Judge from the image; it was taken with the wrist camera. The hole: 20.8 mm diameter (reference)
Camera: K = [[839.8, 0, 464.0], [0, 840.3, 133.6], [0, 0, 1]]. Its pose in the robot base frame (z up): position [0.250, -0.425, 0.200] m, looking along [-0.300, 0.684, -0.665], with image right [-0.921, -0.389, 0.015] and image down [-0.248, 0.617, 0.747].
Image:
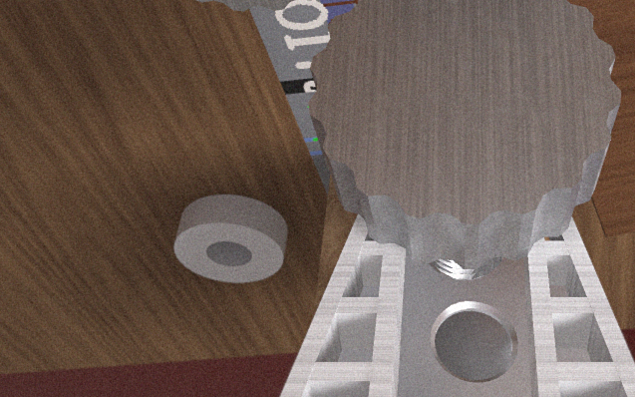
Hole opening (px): x=474, y=340
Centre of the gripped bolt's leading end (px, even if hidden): x=464, y=240
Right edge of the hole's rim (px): x=512, y=351
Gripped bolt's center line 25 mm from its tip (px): x=464, y=192
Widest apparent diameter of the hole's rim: 79 px
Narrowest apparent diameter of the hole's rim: 70 px
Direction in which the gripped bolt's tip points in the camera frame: [0.00, 0.48, 0.88]
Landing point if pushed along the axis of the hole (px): x=440, y=338
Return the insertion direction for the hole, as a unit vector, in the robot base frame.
[-0.26, 0.97, 0.00]
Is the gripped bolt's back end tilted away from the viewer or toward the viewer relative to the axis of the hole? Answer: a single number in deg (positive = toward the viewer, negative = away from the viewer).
14
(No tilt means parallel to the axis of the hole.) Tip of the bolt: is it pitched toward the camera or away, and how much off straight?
Away, 14°
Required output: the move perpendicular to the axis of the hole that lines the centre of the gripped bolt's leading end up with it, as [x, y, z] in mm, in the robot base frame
[-8.6, -2.3, 0.2]
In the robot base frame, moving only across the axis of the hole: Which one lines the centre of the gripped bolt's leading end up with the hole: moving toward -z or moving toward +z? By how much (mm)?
0.2 mm +z
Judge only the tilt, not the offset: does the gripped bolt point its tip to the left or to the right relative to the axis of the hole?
Right
